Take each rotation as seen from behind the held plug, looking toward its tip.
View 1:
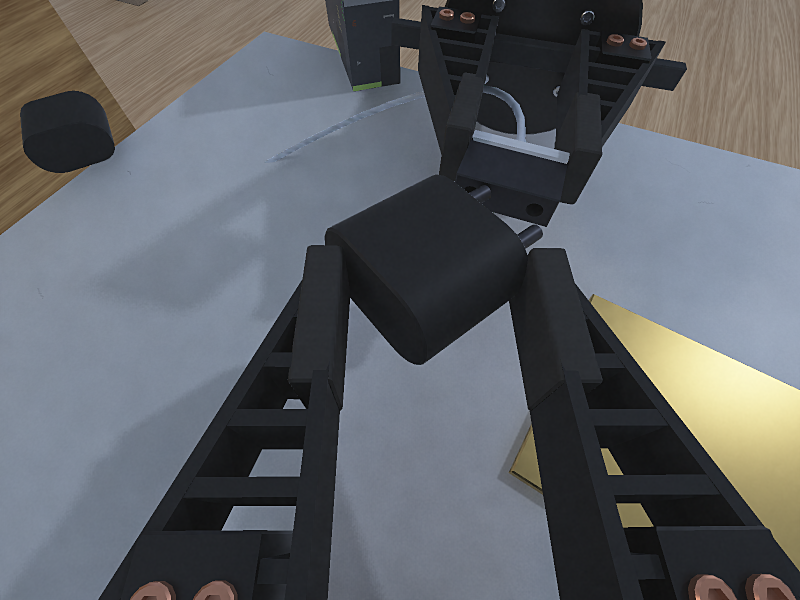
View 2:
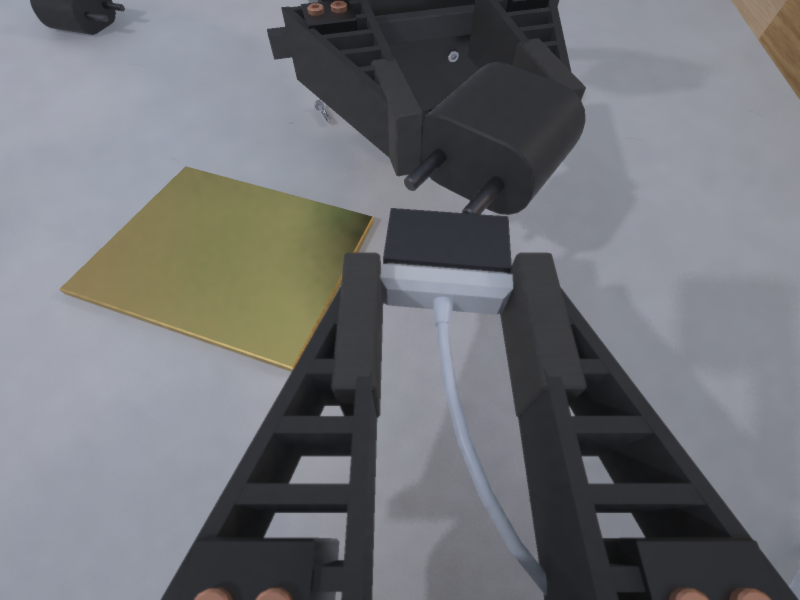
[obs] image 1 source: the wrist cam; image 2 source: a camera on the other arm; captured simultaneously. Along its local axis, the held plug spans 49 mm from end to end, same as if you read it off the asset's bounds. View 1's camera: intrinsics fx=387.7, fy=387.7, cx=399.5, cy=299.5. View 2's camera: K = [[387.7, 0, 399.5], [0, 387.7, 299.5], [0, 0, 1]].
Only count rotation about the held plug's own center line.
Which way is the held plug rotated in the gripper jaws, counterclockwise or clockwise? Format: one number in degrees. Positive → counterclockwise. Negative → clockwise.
-1.8
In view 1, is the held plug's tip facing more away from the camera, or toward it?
Away
